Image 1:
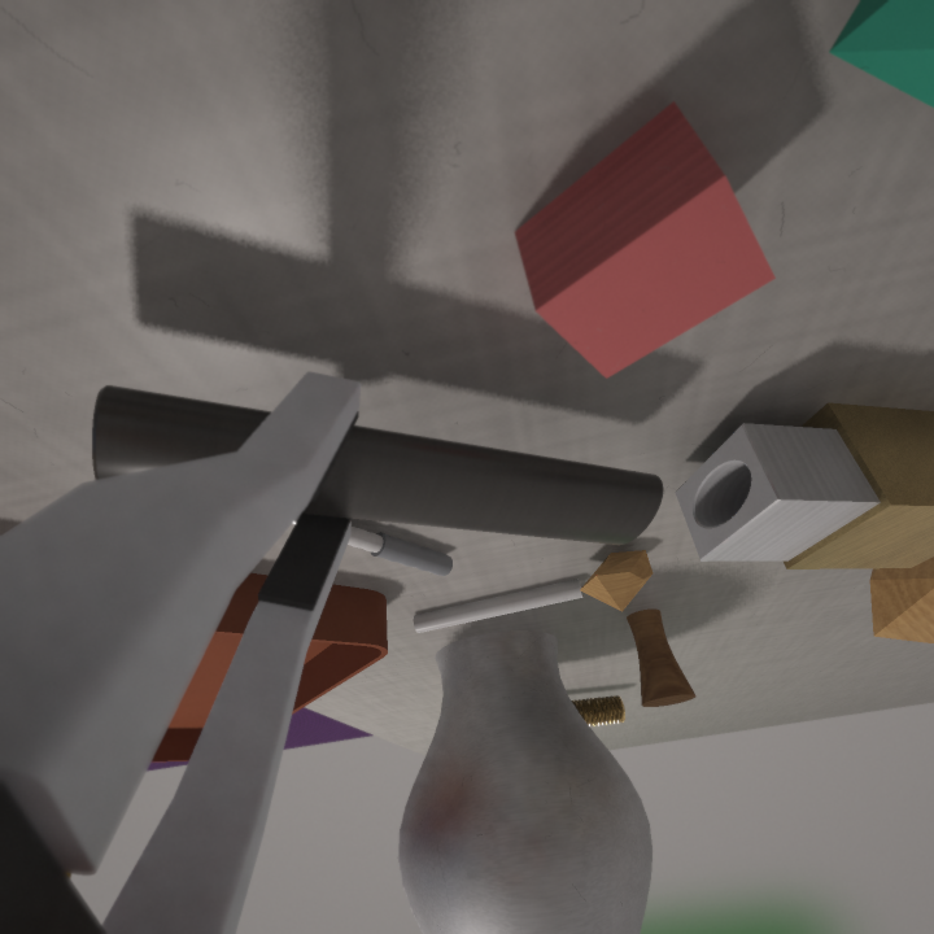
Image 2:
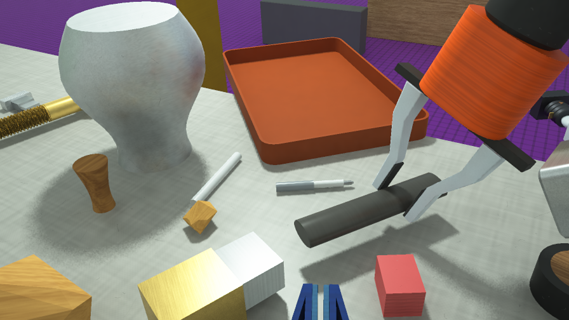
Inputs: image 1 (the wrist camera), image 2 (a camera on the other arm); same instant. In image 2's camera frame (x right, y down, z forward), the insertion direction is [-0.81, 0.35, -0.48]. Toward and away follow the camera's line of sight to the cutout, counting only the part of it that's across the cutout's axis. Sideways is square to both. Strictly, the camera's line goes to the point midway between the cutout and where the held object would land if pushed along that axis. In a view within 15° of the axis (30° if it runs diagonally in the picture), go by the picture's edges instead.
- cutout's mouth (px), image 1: (719, 495)
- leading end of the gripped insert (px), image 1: (635, 510)
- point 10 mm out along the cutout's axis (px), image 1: (686, 494)
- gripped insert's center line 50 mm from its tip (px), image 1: (447, 486)
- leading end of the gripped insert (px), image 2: (301, 234)
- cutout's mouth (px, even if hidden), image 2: (269, 258)
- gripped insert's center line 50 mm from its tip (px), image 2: (365, 210)
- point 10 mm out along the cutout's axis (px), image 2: (282, 251)
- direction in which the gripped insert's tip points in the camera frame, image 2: [-0.89, 0.27, -0.36]
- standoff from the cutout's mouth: 26.3 mm
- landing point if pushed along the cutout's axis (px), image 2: (268, 252)
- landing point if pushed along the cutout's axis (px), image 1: (725, 512)
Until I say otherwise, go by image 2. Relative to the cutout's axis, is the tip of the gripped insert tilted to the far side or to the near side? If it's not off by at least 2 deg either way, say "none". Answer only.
far side
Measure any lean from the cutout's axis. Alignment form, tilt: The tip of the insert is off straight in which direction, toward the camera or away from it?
The tip is off straight by 6.2° away from the camera.
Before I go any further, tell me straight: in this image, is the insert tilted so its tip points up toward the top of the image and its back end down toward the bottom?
Yes
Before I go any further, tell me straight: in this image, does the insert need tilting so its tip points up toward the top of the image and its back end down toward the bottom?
No
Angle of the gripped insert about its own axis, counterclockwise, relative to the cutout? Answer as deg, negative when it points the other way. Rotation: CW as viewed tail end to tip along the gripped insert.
7.5
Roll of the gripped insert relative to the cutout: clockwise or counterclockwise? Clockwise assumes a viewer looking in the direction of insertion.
counterclockwise
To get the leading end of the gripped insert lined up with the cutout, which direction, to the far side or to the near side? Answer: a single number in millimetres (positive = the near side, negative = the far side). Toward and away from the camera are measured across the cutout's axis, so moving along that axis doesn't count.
-3.5
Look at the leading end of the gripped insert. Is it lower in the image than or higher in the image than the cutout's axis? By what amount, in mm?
higher, 3.5 mm
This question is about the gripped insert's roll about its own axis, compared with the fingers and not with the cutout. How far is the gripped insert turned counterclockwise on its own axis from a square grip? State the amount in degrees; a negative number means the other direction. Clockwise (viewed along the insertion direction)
-10.8
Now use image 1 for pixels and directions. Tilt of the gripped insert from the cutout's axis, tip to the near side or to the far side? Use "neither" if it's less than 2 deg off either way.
far side
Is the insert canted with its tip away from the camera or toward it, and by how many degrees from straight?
Tip away from the camera, 8.2°
